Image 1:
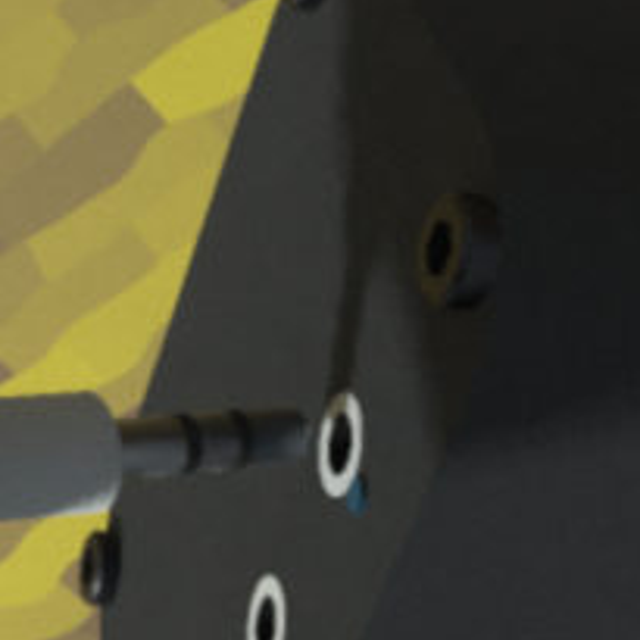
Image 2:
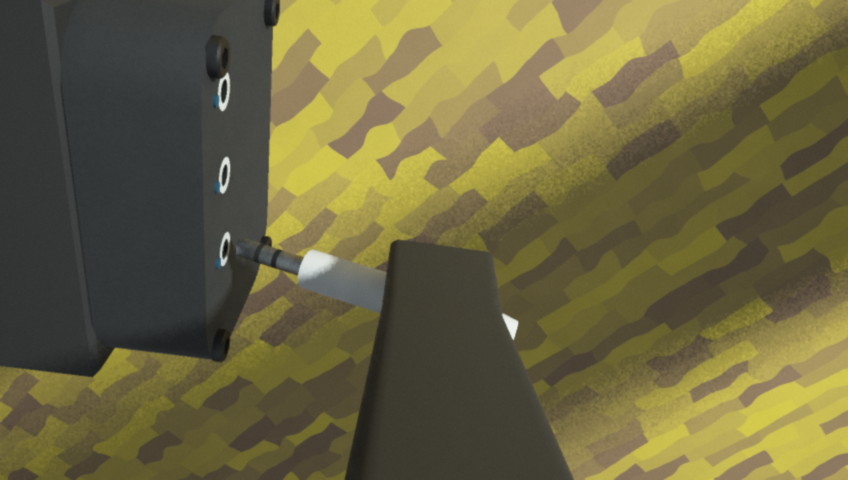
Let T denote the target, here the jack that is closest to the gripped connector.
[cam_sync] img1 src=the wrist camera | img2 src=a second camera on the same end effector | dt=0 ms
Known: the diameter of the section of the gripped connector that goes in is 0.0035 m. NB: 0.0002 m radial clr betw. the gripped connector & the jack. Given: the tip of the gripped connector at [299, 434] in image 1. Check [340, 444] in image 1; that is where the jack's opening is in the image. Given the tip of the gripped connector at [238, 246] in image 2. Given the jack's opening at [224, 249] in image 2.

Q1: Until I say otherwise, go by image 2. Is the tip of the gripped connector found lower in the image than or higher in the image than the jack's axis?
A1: Higher
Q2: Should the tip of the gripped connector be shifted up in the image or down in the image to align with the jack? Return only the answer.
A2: Down
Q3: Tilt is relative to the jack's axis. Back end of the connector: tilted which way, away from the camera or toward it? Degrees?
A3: Toward the camera, 15.2°
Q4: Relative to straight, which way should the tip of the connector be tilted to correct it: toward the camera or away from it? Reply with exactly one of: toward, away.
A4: toward
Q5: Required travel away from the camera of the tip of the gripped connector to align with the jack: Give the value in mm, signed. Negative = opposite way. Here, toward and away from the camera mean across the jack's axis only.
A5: -1
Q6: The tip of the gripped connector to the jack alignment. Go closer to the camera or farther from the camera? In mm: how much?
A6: Closer, 1 mm
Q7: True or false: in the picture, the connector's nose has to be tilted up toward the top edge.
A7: False
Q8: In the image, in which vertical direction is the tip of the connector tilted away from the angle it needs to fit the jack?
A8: Up
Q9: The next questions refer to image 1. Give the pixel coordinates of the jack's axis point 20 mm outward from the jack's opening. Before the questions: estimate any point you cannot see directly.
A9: [11, 400]
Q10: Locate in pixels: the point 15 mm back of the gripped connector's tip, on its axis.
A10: [75, 452]
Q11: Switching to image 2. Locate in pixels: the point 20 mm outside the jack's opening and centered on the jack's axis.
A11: [334, 263]
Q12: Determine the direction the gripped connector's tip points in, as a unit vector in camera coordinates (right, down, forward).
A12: [-0.94, -0.27, 0.22]
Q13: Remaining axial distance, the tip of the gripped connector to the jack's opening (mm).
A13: 2 mm
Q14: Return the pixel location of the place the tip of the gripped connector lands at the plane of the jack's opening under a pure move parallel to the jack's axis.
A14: [226, 244]
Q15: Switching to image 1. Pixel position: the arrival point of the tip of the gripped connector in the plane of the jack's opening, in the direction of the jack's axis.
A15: [335, 438]
